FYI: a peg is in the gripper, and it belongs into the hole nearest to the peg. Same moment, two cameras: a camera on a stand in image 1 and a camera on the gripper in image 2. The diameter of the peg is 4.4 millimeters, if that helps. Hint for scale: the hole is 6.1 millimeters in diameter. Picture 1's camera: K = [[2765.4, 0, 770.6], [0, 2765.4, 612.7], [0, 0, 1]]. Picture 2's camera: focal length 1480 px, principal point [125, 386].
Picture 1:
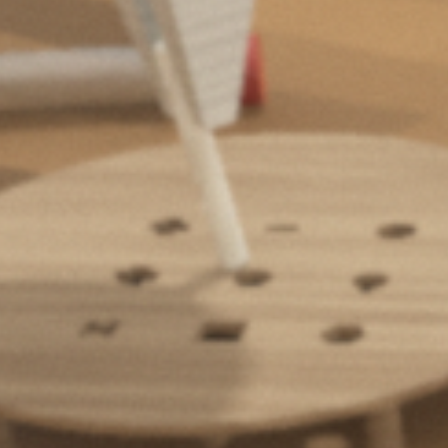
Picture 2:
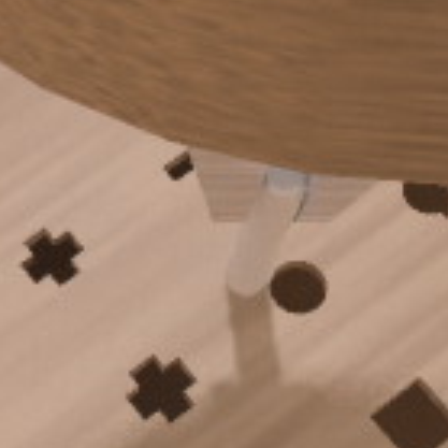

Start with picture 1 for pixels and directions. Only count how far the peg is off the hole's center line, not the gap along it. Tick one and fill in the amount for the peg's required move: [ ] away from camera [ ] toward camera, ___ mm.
Toward camera, 5 mm
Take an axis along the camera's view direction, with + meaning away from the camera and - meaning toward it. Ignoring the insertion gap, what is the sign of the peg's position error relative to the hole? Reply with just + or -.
+
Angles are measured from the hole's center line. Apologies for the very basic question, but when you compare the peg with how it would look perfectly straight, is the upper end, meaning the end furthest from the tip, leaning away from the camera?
No
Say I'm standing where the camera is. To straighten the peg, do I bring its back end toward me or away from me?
Away
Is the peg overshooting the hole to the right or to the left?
left
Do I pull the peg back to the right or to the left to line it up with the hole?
right
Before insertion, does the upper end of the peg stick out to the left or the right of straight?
left
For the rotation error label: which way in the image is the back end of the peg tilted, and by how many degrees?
Left, 8°
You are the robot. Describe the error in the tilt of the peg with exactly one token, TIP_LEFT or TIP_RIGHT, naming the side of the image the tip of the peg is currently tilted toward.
TIP_RIGHT
